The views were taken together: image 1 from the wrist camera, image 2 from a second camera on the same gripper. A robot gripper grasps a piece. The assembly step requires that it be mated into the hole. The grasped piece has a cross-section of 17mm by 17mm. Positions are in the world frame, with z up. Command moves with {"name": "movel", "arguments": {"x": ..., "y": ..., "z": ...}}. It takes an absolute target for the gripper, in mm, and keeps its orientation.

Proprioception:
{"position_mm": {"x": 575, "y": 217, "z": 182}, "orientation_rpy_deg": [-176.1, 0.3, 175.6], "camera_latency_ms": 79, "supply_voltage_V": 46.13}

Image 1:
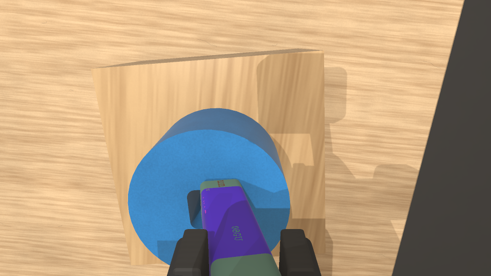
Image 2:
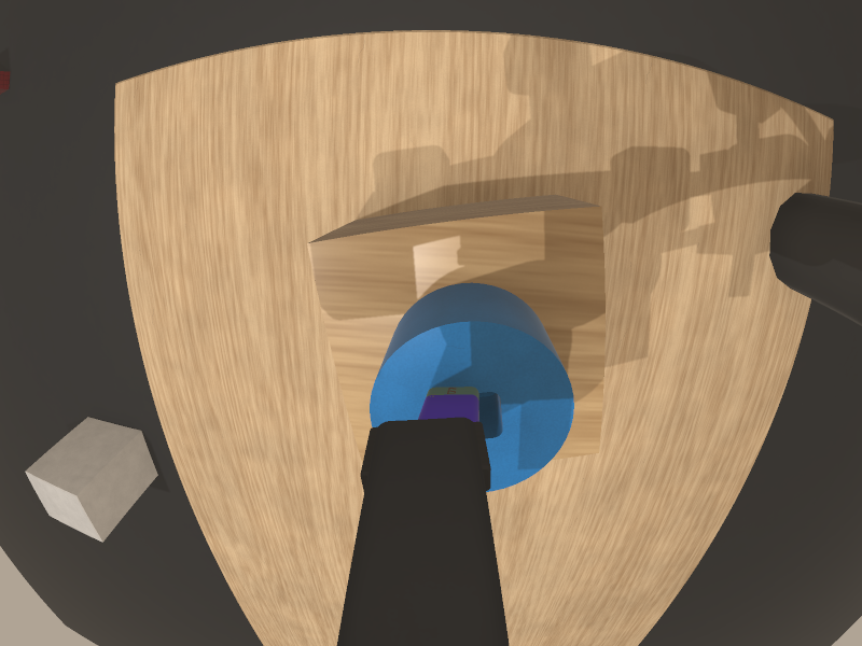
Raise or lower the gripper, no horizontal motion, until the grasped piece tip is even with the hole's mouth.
{"name": "movel", "arguments": {"x": 575, "y": 217, "z": 179}}
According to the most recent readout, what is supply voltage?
46.13 V
